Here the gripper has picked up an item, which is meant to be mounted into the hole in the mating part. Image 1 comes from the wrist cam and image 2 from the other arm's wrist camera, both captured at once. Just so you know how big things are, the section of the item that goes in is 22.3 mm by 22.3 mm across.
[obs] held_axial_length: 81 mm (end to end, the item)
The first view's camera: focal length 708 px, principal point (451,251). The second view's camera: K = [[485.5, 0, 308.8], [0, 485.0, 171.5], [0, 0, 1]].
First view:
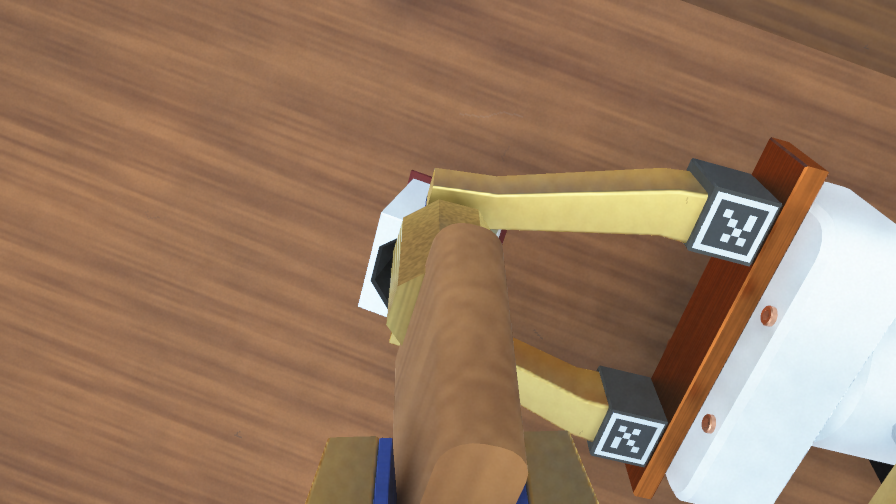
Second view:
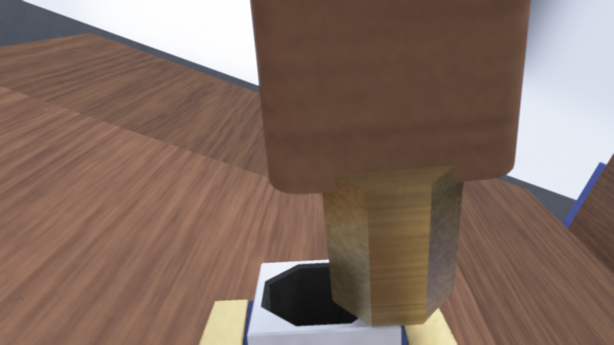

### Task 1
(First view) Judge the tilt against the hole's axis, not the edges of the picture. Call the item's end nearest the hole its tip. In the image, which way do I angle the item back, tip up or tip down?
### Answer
Tip down

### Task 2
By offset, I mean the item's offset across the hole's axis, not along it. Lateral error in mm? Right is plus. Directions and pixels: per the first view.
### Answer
7.1 mm

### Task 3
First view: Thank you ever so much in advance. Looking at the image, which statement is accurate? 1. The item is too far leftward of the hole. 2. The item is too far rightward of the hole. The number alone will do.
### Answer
2

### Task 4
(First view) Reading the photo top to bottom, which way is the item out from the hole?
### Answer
Toward the top

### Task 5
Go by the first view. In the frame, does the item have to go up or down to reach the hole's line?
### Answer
It has to go down in the frame.
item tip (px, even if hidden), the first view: (444,243)
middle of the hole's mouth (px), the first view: (420,280)
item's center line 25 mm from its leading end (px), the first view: (446,303)
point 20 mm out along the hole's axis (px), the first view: (395,318)
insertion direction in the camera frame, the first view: [0.23, -0.38, 0.90]
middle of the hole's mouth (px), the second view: (321,290)
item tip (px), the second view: (389,282)
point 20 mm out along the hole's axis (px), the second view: (316,197)
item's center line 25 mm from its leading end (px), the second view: (388,174)
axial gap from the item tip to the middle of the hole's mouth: 3.1 mm
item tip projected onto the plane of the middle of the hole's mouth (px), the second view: (389,296)
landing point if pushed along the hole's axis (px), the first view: (448,238)
